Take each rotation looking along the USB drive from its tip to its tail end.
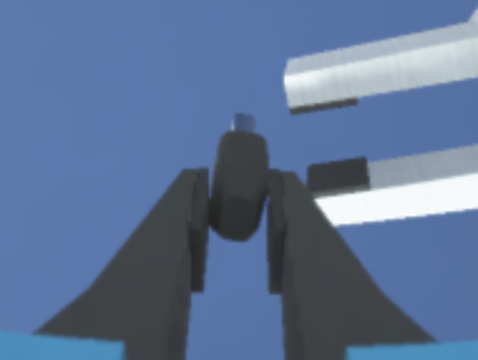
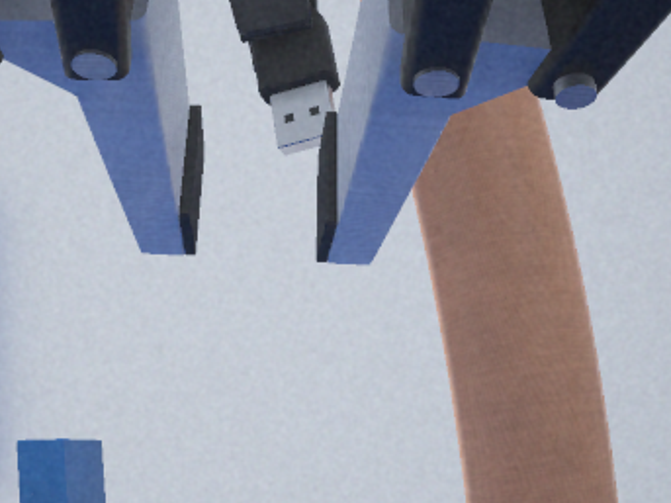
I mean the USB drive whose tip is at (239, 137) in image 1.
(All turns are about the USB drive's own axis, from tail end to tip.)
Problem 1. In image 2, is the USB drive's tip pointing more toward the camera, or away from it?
Toward
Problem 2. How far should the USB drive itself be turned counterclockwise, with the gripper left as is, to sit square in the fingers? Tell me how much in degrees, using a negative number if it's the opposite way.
-9.4
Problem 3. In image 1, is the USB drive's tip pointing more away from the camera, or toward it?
Away
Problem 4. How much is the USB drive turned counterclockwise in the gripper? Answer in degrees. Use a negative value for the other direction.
+9.4
